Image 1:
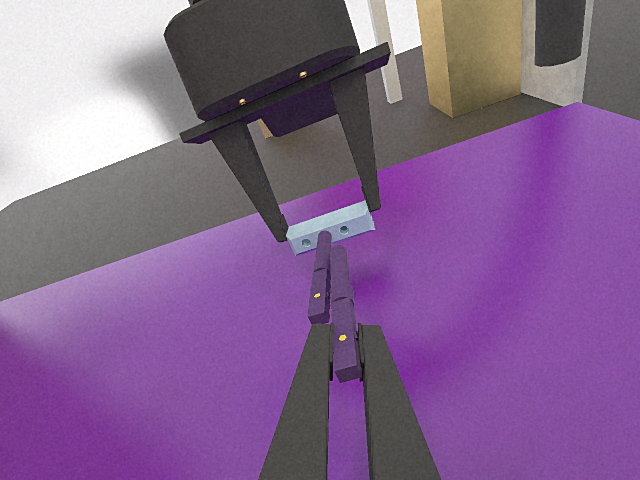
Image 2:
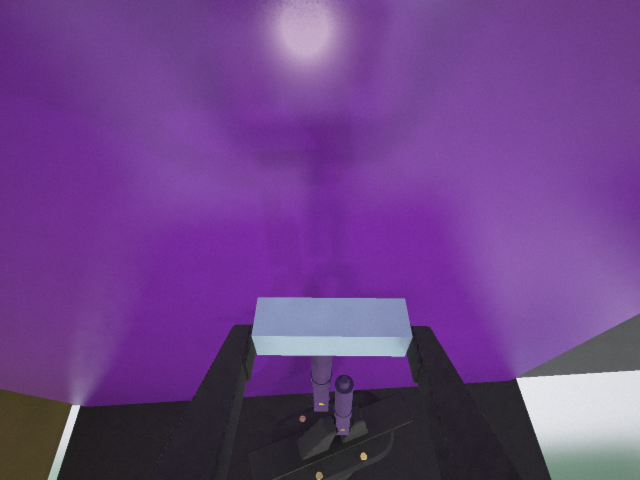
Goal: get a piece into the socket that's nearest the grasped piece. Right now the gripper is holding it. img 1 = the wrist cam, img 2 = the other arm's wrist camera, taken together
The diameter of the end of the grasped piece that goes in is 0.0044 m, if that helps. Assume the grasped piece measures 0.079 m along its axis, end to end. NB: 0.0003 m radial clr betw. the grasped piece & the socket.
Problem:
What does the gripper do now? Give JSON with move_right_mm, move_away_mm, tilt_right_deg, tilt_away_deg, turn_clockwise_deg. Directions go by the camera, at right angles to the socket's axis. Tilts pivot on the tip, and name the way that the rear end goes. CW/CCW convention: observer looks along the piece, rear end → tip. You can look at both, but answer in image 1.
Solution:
{"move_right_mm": 3.5, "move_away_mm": 3.1, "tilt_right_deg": -2, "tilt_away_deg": 0, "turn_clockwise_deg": 0}
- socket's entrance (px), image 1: [344, 230]
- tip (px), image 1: [337, 247]
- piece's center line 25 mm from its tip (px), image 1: [340, 274]
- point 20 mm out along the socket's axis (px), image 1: [344, 246]
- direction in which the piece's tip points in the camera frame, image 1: [0.01, -0.45, 0.90]
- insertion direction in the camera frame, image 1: [0.05, -0.44, 0.89]
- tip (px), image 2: [344, 379]
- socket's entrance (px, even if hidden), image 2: [354, 339]
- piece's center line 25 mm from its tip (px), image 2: [343, 399]
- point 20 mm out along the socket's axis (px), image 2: [350, 362]
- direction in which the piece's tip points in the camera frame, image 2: [-0.04, -0.68, -0.73]
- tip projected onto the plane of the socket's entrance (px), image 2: [348, 350]
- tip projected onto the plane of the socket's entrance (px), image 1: [337, 225]
